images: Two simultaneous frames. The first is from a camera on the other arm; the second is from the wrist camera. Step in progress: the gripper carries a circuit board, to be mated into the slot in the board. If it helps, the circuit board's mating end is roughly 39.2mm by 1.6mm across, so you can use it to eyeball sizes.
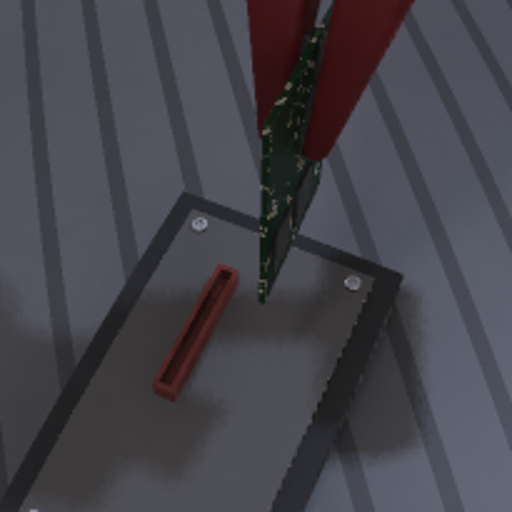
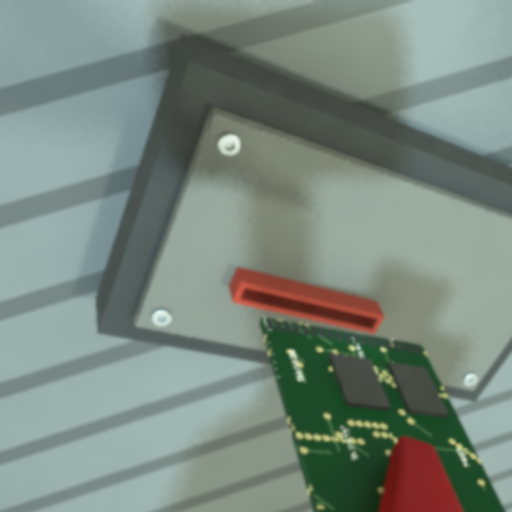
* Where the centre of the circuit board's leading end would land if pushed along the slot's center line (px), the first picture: [284, 319]
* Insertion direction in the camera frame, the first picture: [-0.04, 0.41, 0.91]
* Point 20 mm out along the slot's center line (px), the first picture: [192, 290]
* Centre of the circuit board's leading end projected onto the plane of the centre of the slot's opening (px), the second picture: [304, 231]
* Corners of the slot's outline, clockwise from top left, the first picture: [221, 268], [232, 272], [170, 386], [158, 381]
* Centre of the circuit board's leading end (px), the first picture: [290, 241]
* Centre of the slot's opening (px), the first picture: [196, 325]
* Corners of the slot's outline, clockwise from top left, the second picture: [244, 287], [378, 319], [372, 329], [239, 299]
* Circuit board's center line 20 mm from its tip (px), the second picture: [370, 396]
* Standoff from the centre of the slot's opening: 41 mm
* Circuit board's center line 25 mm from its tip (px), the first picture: [295, 180]
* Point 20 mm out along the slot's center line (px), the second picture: [329, 356]
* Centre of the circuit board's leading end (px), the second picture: [345, 333]

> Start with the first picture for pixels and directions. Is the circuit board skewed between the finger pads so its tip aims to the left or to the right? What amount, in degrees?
1 degree right
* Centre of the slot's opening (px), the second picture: [312, 309]

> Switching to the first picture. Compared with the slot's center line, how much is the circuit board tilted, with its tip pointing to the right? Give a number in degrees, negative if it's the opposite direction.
0

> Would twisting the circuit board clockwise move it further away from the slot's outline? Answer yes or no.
No

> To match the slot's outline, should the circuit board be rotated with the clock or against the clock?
with

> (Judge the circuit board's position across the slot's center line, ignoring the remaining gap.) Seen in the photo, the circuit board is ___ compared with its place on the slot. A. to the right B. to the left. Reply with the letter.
A

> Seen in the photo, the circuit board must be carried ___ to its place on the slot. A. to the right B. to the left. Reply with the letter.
B
